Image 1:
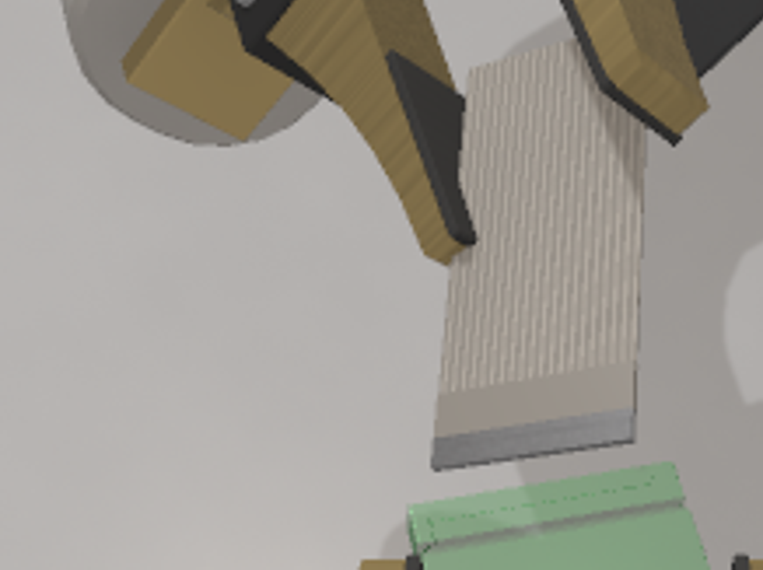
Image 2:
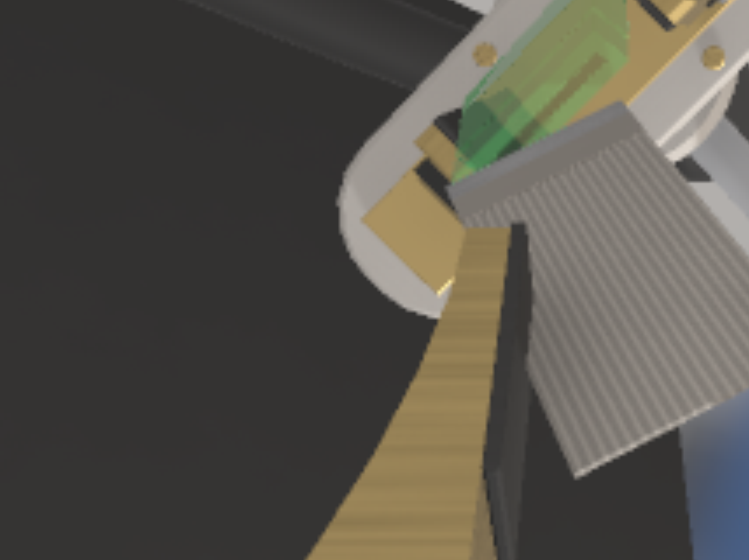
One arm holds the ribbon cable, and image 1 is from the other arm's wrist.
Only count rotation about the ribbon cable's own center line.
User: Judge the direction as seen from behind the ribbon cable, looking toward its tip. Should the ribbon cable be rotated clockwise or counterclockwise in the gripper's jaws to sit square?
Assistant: clockwise
